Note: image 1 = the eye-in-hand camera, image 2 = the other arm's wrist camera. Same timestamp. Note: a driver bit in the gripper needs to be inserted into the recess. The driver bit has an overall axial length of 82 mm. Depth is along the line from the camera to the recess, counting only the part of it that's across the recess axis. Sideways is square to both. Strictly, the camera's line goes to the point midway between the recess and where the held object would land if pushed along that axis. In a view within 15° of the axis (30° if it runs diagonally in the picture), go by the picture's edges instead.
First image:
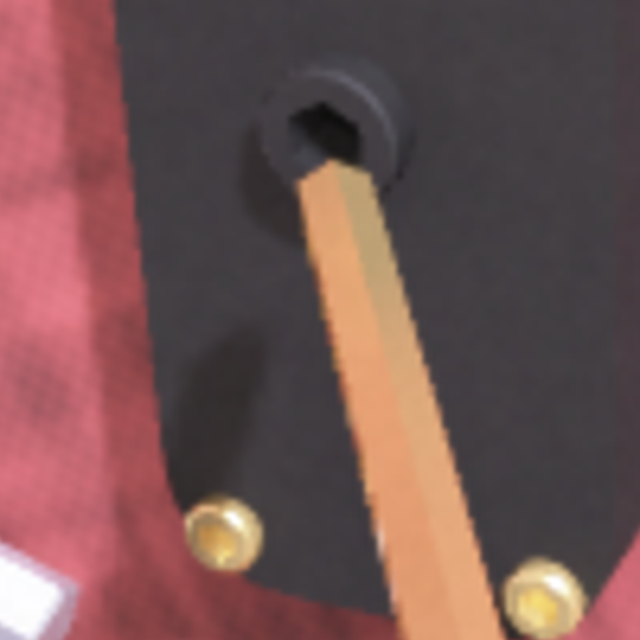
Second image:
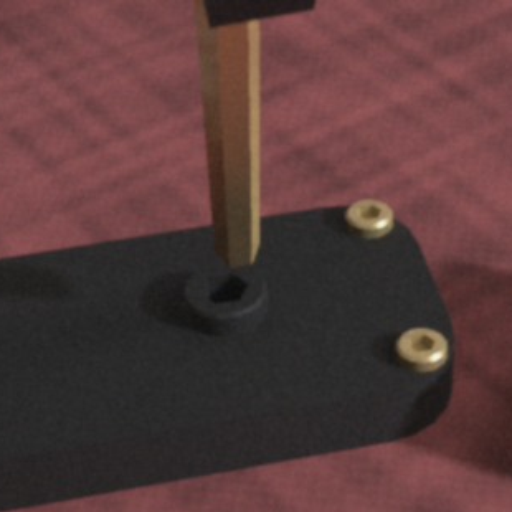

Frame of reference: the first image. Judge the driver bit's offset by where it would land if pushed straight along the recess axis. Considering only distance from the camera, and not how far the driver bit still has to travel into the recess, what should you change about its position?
Move it farther from the camera

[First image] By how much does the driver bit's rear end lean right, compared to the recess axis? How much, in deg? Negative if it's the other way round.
24

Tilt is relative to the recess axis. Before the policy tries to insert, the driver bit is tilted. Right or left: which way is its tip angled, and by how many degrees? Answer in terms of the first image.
Left, 24 degrees

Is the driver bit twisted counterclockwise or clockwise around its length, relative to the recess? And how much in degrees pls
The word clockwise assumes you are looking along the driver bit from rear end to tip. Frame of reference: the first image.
0°

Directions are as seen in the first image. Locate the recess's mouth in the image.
(325, 142)

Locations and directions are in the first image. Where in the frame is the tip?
(334, 195)

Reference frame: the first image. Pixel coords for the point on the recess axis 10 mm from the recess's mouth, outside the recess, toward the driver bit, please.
(264, 202)

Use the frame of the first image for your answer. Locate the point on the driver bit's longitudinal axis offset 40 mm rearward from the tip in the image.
(423, 533)

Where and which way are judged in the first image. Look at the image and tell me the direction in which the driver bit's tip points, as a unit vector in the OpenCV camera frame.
[-0.12, -0.59, 0.80]

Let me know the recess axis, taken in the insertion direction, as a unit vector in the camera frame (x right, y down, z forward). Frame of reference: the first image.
[0.42, -0.53, 0.74]

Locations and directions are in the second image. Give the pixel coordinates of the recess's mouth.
(224, 288)

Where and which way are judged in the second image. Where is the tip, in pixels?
(236, 248)

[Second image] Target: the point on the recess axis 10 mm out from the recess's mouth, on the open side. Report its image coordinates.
(217, 224)

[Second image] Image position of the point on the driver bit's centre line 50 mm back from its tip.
(228, 42)

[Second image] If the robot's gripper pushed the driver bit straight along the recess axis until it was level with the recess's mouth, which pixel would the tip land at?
(243, 313)

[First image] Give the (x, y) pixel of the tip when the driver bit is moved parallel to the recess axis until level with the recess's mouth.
(394, 133)

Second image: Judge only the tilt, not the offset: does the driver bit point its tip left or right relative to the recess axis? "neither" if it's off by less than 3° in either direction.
neither

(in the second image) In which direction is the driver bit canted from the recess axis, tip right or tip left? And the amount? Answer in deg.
left, 1°

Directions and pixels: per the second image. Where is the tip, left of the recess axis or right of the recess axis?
right
